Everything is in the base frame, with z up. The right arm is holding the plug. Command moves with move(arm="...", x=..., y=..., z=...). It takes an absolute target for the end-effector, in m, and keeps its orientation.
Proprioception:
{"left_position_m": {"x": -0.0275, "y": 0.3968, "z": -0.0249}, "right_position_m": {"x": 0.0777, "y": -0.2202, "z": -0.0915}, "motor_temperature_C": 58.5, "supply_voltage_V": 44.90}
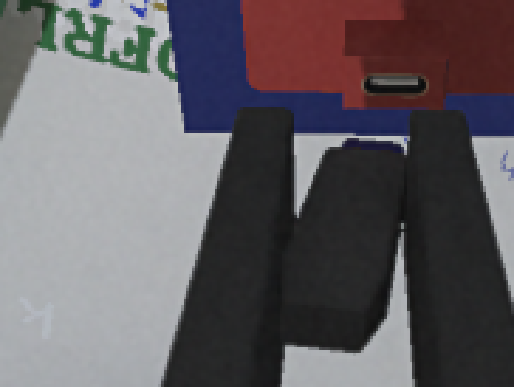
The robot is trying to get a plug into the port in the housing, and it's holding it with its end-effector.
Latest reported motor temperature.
58.5 C

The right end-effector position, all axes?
{"x": 0.0777, "y": -0.2202, "z": -0.0915}

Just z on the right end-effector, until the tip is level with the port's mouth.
move(arm="right", x=0.0777, y=-0.2202, z=-0.1054)
